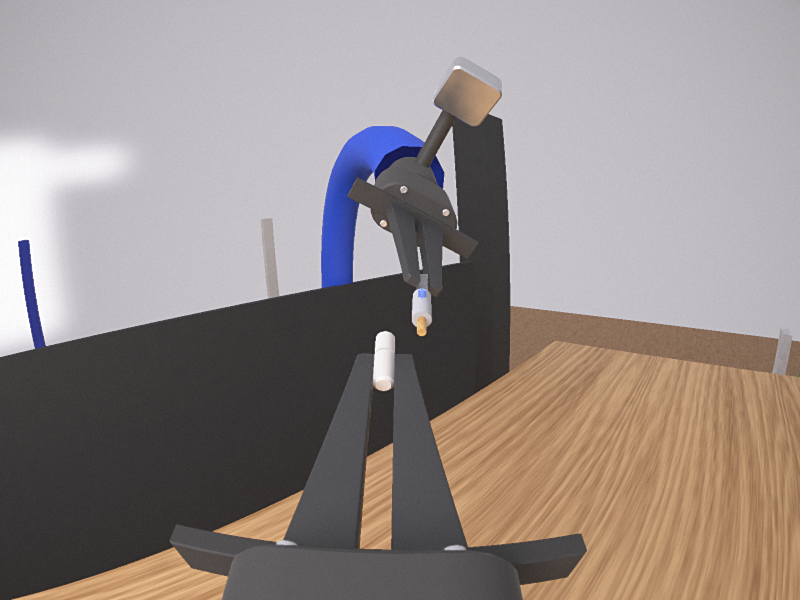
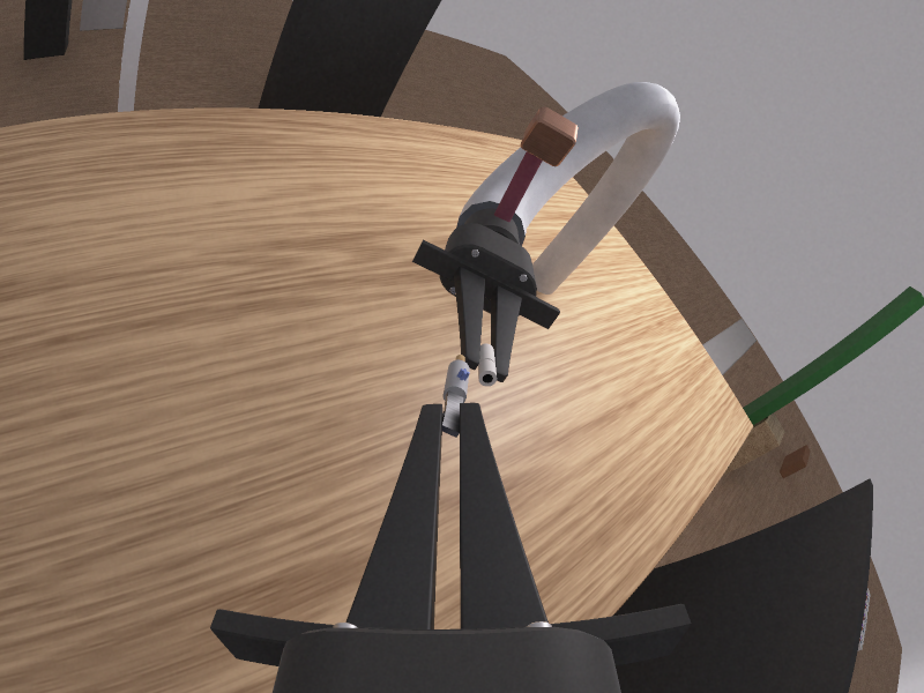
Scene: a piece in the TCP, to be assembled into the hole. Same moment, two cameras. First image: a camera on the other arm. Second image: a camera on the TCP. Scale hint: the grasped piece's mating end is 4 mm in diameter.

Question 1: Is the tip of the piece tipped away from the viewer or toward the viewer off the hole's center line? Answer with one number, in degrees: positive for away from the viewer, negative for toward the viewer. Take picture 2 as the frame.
0

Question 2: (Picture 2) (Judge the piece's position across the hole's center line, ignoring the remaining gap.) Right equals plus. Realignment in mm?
11.4 mm

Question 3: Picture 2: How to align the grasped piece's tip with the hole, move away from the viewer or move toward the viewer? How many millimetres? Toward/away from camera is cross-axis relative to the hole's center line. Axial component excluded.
10.4 mm away

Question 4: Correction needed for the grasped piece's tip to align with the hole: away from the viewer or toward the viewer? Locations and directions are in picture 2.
Away

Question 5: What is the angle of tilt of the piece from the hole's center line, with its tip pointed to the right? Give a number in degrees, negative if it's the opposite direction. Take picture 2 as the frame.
+3

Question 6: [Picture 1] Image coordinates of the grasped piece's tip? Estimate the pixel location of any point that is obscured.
[421, 332]

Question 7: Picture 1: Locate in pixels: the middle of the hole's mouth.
[385, 339]

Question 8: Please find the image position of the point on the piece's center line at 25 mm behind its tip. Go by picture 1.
[421, 301]

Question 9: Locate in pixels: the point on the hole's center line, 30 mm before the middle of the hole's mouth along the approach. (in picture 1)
[387, 300]

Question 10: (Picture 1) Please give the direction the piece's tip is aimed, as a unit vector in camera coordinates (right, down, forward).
[-0.05, 0.52, -0.85]

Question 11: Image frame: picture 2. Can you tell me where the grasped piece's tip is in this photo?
[460, 358]

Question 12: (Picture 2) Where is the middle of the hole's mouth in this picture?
[487, 378]

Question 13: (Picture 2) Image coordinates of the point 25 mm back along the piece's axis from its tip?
[455, 390]

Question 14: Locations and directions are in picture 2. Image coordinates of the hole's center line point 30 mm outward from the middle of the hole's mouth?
[490, 419]

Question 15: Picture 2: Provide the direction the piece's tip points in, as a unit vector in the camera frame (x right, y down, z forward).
[0.07, -0.45, 0.89]

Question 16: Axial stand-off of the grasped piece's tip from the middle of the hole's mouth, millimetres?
0.3 mm

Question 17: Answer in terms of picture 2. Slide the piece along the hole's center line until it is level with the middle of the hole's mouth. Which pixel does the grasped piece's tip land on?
[460, 358]

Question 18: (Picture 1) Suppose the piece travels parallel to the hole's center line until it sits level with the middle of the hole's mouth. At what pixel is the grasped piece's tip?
[421, 332]

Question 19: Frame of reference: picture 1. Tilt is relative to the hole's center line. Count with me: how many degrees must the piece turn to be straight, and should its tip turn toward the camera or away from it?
2 degrees, away from the camera.

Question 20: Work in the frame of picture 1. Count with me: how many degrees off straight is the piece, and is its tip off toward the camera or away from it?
2 degrees, toward the camera.

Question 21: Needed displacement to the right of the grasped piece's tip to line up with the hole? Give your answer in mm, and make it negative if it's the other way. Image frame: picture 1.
-15.1

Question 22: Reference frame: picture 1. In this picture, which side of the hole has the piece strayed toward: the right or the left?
It has strayed toward the right.
